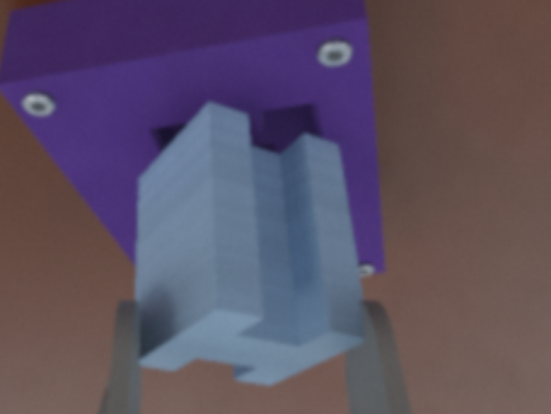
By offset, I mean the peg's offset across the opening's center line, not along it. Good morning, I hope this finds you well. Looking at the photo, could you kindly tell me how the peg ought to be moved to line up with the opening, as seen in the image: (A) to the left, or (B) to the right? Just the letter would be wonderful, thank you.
B
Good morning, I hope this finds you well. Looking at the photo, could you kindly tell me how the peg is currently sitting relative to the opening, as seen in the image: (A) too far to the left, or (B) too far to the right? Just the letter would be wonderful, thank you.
A
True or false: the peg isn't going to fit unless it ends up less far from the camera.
False
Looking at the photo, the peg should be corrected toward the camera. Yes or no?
No
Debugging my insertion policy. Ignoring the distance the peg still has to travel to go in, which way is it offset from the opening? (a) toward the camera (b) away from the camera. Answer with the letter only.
a
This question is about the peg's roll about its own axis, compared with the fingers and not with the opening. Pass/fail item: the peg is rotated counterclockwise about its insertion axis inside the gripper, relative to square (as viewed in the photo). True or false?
False
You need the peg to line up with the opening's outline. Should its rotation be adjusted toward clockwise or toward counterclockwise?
It should be adjusted toward counterclockwise.
